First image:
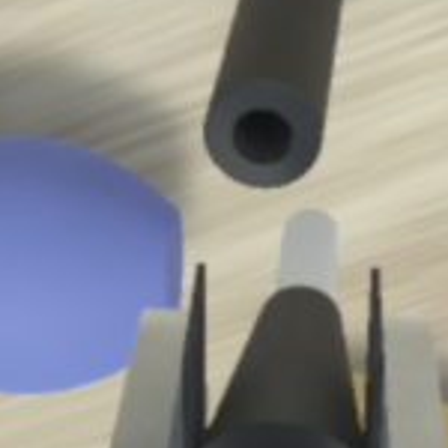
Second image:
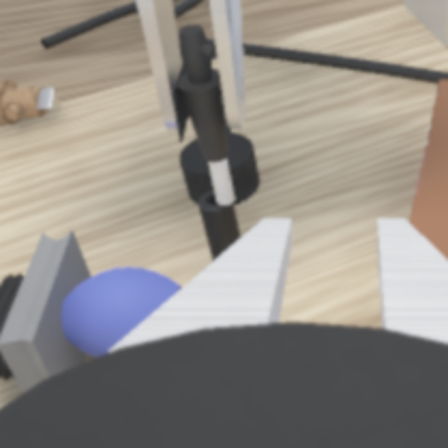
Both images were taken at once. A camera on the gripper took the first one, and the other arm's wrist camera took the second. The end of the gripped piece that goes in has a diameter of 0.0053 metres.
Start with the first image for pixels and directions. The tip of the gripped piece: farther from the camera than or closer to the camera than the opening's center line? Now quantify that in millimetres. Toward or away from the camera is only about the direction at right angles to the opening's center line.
farther, 6.4 mm
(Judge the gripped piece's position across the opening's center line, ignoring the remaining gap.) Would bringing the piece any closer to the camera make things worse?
No
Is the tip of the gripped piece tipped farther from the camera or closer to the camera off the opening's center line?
farther
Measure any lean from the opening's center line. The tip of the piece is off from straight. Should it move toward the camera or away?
toward
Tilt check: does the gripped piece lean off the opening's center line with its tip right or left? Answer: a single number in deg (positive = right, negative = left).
0
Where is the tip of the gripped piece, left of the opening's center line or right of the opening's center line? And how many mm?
right, 6.0 mm
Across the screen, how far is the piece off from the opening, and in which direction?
6.0 mm to the right
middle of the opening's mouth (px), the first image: (262, 137)
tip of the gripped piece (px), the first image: (311, 233)
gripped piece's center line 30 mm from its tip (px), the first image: (289, 412)
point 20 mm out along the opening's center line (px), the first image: (239, 243)
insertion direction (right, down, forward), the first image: [0.08, -0.55, 0.83]
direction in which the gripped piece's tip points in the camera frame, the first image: [0.06, -0.52, 0.85]
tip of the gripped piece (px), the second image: (225, 200)
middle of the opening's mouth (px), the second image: (214, 199)
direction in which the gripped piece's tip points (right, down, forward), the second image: [0.06, 0.79, 0.61]
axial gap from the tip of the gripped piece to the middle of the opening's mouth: 4.8 mm
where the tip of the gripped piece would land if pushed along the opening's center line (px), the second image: (228, 212)
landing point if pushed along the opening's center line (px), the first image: (315, 208)
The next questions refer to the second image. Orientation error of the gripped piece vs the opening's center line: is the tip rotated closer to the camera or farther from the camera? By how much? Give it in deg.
closer, 2°
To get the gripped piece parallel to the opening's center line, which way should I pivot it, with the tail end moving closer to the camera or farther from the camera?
closer
